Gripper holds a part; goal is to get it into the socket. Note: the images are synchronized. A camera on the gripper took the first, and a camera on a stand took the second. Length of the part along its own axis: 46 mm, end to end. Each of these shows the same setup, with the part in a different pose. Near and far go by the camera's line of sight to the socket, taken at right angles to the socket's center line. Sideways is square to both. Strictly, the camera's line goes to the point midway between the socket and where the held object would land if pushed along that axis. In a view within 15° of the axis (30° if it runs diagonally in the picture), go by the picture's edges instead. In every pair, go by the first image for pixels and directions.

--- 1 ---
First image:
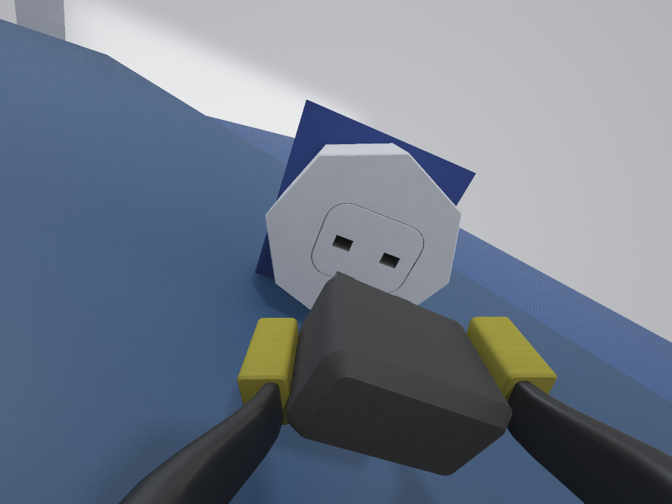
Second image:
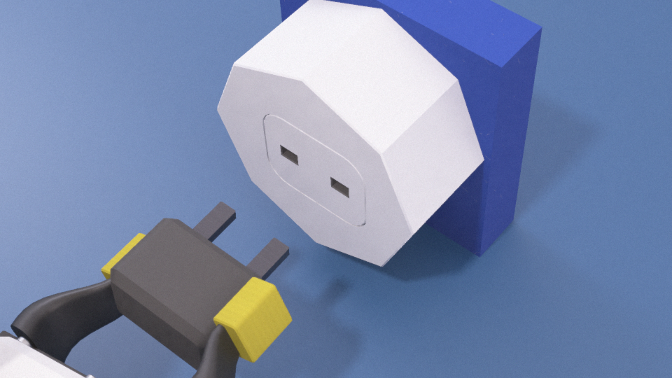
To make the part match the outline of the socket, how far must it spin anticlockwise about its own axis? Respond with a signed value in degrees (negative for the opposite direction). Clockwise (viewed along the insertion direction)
5
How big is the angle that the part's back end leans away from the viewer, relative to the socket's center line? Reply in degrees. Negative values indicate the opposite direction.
1
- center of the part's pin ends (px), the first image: (372,290)
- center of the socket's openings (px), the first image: (366,252)
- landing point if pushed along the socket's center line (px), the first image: (366,252)

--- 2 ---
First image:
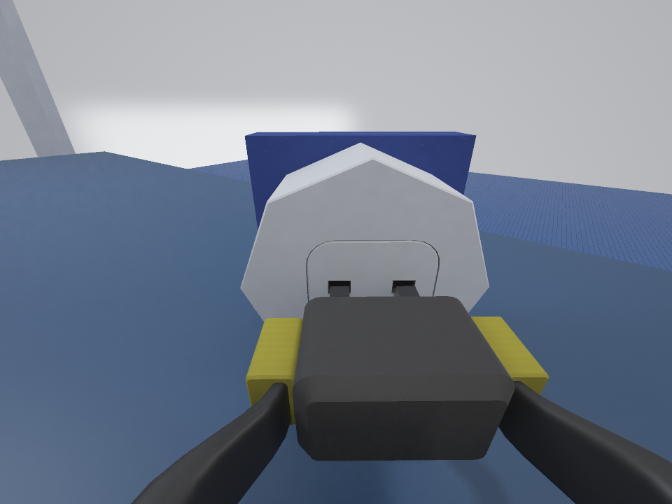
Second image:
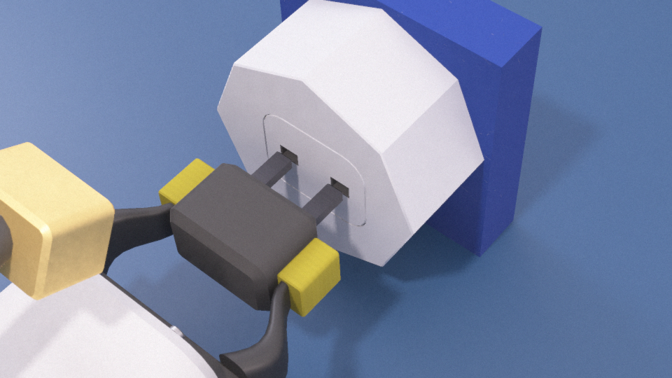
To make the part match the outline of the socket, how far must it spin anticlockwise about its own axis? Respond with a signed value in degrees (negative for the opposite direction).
0
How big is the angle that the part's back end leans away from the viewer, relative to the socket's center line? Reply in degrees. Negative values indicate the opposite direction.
0
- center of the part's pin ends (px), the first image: (372,290)
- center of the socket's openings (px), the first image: (371,287)
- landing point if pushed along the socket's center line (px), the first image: (371,287)

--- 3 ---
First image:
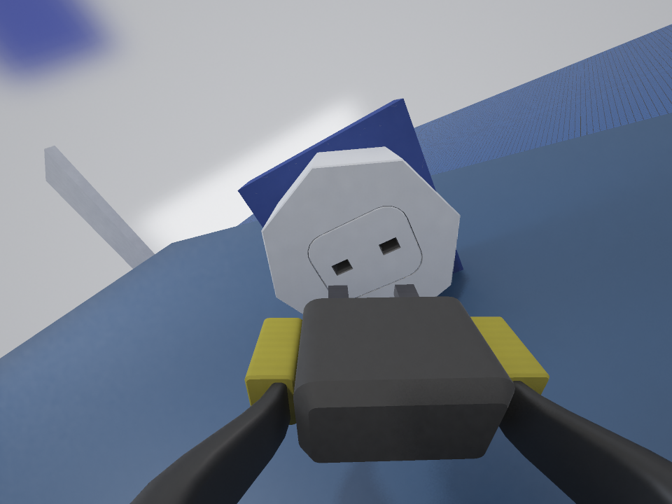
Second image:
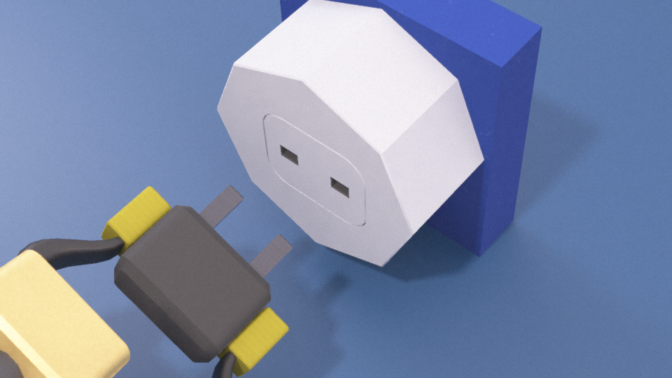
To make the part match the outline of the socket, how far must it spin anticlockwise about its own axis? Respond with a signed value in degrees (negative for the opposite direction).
27
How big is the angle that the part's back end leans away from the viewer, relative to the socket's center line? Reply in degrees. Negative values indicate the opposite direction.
2
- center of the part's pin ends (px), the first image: (370,288)
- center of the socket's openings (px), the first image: (365,257)
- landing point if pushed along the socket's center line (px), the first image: (363,253)

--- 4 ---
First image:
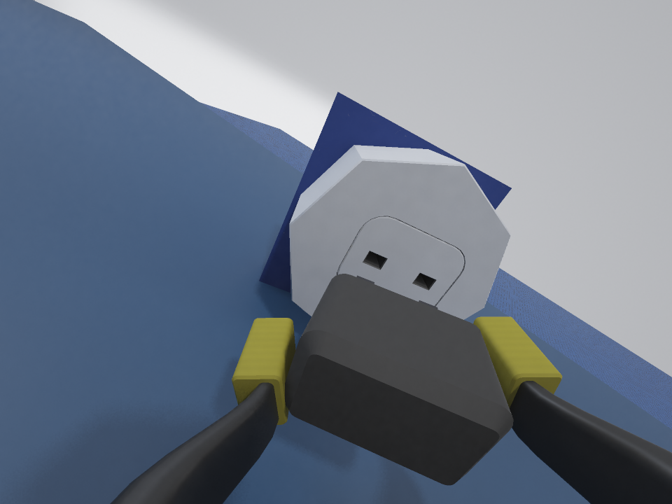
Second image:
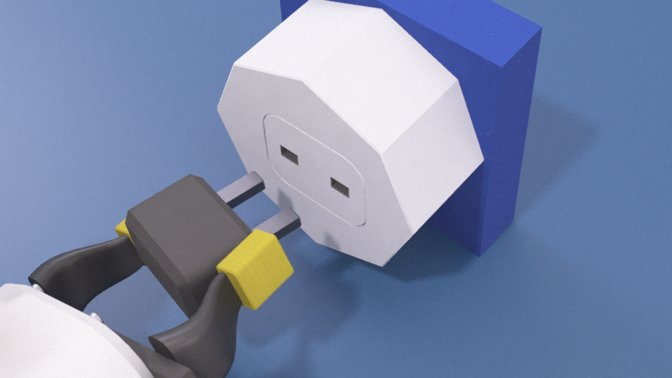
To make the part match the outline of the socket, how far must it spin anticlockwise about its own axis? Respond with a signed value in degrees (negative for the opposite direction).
-9
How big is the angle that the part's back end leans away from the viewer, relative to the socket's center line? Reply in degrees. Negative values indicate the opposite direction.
-9
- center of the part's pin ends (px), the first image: (394,295)
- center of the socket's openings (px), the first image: (400,271)
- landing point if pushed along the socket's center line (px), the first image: (387,273)

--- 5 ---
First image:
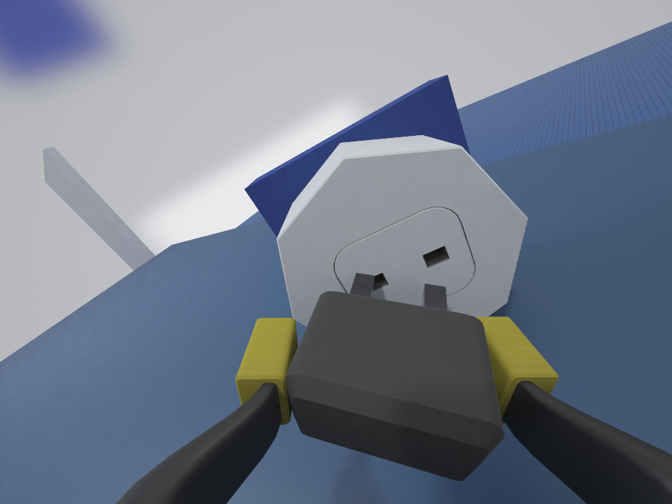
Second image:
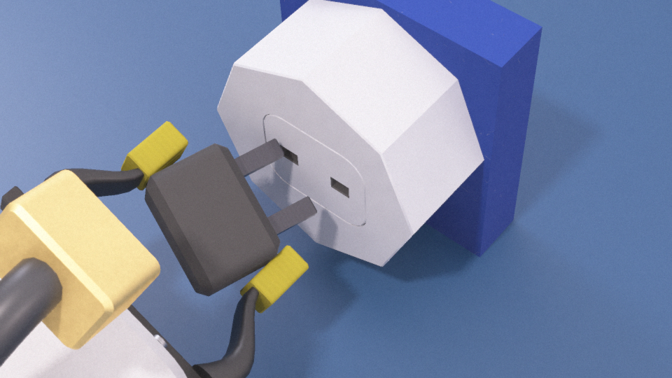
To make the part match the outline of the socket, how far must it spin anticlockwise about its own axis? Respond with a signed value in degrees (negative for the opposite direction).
27
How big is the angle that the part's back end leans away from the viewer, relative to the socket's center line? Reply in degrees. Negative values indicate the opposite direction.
3
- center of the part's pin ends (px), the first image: (398,282)
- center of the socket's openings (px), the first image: (405,270)
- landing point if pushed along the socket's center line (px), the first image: (395,274)

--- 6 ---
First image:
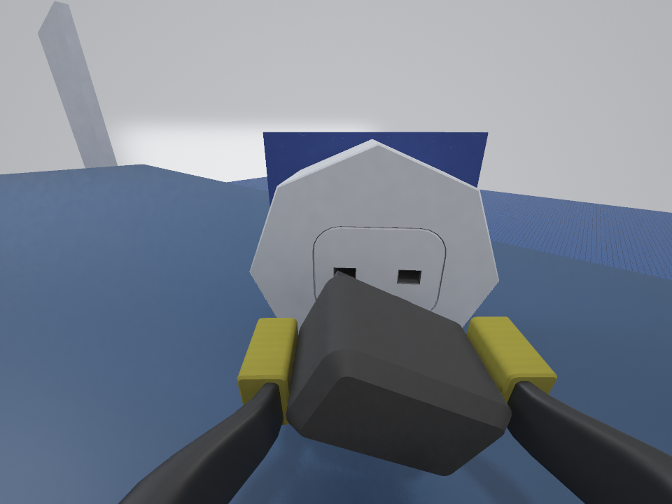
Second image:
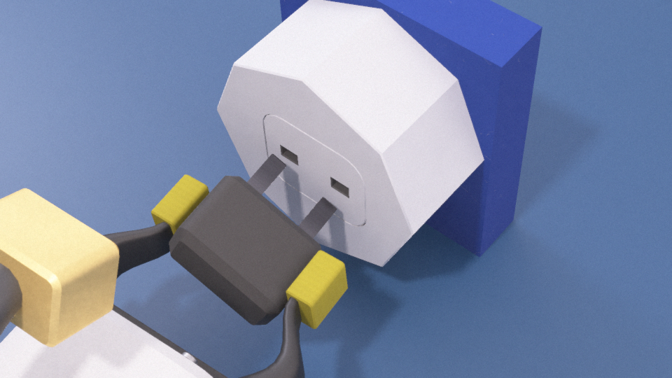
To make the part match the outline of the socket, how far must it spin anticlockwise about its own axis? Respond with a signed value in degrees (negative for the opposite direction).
27
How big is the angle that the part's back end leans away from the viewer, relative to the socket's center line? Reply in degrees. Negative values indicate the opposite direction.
4
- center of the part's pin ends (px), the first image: (372,290)
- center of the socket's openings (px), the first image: (376,276)
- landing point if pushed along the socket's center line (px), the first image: (371,284)
